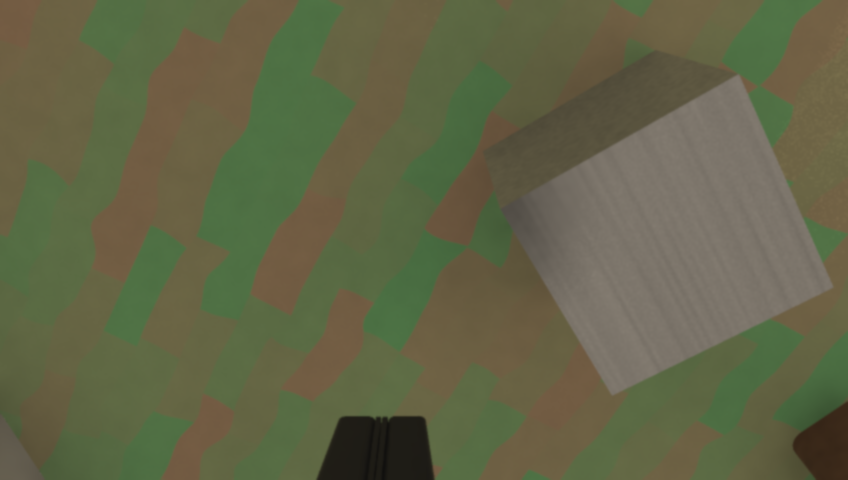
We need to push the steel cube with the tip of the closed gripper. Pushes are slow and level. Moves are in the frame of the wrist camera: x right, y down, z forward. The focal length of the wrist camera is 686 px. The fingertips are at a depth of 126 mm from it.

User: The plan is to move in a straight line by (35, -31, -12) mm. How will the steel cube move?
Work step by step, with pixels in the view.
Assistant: The push goes from (383, 450) to (590, 285).
In the view, it goes mostly right.
The center of mass is at (635, 210). Projected to the push's height, it's at (656, 233).
The push's line passes through the center of mass.
Pushing right, through the center of mass, slides it with almost no turn.
Answer: It slides along with almost no turn.

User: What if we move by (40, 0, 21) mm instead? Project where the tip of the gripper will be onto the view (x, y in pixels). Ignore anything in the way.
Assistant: (574, 419)

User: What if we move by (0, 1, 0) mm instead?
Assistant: (383, 456)

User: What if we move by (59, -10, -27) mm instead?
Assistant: (779, 436)
